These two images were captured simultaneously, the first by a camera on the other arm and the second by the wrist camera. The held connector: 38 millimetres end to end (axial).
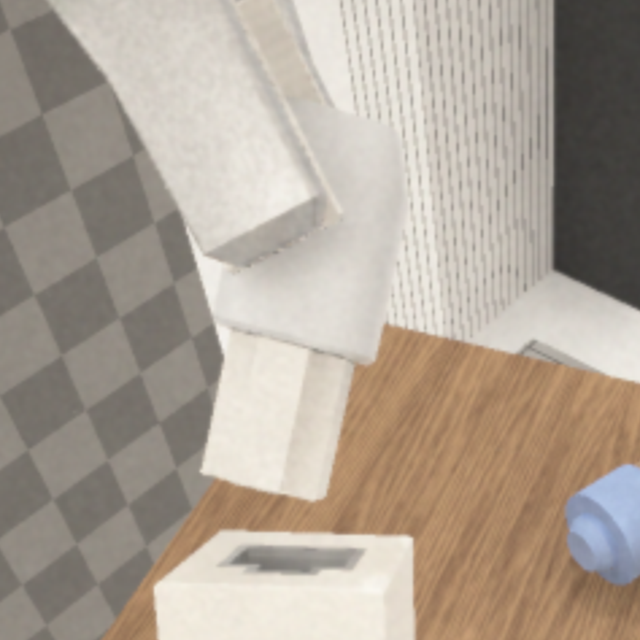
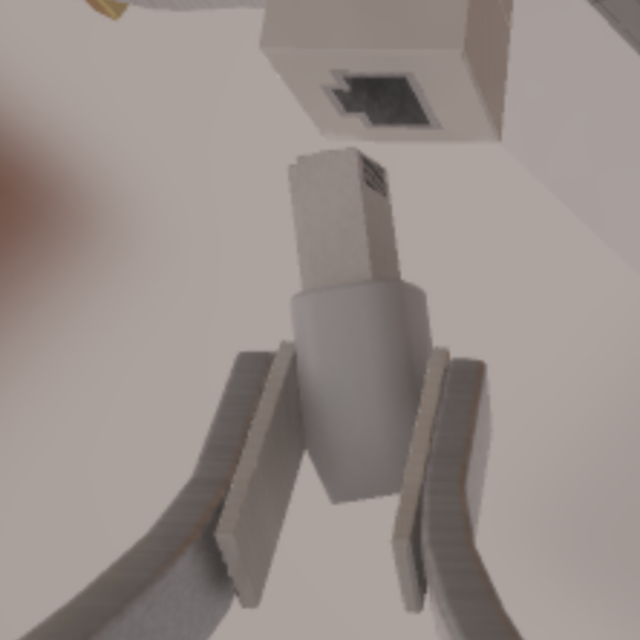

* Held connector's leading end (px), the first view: (265, 486)
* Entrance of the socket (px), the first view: (294, 557)
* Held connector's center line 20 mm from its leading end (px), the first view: (305, 297)
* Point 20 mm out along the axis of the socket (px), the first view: (285, 373)
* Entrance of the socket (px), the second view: (388, 101)
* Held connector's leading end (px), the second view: (342, 161)
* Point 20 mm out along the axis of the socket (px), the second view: (368, 262)
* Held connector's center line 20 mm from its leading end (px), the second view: (364, 335)
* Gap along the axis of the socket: 9 mm
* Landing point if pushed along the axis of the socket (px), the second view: (352, 93)
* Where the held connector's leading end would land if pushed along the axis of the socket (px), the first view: (269, 565)

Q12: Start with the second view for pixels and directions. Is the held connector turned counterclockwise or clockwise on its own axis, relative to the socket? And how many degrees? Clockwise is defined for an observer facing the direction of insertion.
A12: 2 degrees counterclockwise

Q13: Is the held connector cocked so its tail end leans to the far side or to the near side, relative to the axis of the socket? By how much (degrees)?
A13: 9 degrees to the far side

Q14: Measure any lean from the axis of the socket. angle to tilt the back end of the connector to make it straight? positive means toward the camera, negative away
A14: +9°

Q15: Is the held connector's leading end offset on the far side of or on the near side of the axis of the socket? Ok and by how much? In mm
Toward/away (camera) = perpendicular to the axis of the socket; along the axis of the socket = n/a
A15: 0 mm

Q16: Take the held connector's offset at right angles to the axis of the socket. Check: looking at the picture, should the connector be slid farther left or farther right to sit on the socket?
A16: Farther right

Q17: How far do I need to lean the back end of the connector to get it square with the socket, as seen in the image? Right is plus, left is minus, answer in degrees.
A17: -14°
